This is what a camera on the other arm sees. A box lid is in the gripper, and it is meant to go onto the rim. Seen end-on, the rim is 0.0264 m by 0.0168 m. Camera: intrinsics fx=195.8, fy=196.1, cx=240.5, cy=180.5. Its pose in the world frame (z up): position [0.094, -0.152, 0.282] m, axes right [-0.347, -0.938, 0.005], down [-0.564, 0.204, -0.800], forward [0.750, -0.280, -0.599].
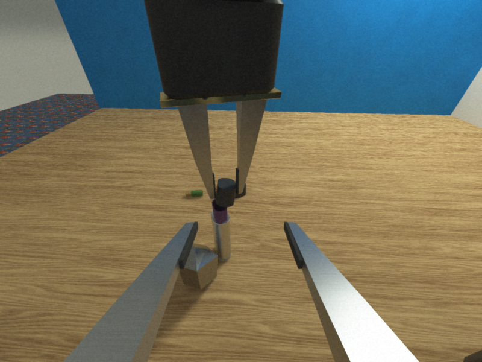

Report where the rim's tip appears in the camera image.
(219, 204)
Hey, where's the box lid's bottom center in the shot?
(224, 200)
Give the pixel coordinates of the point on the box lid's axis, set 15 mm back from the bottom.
(225, 190)
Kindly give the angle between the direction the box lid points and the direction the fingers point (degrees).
16
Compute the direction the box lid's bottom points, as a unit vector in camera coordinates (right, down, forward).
[-0.15, 0.90, 0.41]
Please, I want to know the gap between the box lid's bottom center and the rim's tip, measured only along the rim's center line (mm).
4.0
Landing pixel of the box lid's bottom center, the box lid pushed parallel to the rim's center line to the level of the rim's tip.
(224, 202)
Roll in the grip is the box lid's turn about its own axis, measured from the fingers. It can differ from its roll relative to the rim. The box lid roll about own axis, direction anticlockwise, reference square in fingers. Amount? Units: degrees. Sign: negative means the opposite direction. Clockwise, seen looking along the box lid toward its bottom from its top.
-10
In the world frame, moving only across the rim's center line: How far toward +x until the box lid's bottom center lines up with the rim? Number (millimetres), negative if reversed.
-1.7
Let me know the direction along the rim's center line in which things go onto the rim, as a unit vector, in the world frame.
[0.00, 0.00, -1.00]
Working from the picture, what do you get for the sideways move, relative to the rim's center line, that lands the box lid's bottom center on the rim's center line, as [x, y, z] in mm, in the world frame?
[-1.7, 7.8, 0.0]
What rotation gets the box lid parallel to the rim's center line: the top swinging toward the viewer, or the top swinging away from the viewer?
Toward
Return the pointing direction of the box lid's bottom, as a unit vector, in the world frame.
[-0.14, 0.21, -0.97]
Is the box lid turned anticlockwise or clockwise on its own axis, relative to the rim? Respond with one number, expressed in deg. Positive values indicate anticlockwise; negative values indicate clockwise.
-13
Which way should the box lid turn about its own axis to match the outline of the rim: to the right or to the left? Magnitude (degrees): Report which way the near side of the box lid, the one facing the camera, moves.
13 deg right
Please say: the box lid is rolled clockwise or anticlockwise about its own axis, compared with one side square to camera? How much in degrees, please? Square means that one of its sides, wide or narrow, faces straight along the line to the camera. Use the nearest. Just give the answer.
8 deg anticlockwise
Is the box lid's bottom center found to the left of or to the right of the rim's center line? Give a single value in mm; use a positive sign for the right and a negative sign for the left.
7.2
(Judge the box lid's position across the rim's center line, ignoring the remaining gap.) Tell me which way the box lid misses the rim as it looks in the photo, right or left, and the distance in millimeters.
Right, 7.2 millimeters
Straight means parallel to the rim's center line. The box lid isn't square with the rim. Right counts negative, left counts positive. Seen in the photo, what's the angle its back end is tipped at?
-10°
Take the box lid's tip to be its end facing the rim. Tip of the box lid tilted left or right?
Left
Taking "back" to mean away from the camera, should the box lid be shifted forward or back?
forward
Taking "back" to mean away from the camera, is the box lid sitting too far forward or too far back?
too far back
